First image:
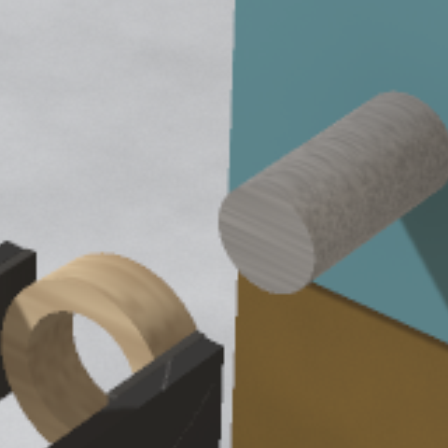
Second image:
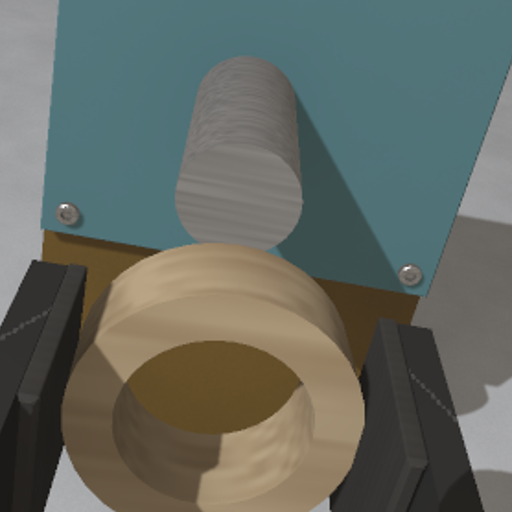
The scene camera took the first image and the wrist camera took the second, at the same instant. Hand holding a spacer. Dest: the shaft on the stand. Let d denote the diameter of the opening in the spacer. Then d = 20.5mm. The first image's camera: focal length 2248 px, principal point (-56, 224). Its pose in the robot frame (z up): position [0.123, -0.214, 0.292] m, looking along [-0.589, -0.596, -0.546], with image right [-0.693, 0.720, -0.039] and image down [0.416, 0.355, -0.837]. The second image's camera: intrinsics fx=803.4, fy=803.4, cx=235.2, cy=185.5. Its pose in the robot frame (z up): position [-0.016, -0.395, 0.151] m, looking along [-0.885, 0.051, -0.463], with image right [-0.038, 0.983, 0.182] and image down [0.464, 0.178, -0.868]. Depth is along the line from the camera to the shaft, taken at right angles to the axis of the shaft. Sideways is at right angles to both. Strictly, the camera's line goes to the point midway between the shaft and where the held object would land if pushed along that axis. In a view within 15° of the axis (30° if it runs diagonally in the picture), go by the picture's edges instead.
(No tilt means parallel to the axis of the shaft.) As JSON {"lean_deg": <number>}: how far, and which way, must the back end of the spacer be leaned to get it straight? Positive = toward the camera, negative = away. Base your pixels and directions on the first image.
{"lean_deg": -6}
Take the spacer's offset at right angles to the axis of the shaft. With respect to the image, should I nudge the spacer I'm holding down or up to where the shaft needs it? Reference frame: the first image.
up
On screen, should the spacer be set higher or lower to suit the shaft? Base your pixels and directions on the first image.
higher
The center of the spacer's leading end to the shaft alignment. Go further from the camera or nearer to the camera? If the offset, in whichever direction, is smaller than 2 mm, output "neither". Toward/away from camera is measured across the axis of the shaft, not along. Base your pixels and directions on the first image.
Nearer
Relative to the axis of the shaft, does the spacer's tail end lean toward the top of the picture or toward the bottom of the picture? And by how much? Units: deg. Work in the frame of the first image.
Up, 2°
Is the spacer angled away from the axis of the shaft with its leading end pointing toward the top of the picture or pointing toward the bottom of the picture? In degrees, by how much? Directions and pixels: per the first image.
Down, 2°
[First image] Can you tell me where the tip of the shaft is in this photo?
(265, 240)
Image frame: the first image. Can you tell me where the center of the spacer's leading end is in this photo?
(126, 346)
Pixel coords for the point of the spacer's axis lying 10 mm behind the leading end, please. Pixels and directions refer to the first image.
(85, 372)
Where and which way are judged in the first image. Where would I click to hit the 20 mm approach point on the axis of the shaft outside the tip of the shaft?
(185, 295)
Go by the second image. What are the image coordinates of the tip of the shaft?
(238, 201)
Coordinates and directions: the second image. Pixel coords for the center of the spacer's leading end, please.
(213, 362)
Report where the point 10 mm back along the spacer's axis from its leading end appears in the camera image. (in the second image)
(213, 419)
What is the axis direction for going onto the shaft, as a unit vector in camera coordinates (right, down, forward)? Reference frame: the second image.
[0.04, -0.46, 0.89]
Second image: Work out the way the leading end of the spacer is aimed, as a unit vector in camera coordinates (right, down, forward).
[-0.03, -0.39, 0.92]
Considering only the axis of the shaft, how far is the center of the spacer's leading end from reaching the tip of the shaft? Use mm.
33 mm
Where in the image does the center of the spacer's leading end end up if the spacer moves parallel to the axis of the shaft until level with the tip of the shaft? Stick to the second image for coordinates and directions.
(227, 217)
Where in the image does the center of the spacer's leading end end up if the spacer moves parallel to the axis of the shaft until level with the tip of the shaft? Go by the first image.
(259, 254)
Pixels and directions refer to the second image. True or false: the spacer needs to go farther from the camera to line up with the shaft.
False
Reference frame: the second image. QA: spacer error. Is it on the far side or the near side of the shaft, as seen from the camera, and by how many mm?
Far side, 3 mm
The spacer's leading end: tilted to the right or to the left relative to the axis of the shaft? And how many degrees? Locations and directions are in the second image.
Left, 3°
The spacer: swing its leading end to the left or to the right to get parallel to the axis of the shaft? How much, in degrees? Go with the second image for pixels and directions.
Right, 3°
